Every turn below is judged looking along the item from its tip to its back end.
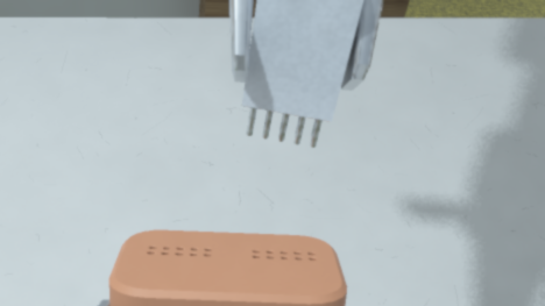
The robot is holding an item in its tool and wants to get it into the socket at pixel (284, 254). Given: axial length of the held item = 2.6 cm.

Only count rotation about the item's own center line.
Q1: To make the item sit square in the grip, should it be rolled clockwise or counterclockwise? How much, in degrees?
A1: Clockwise, 6 degrees
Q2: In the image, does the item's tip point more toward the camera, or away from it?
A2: Away
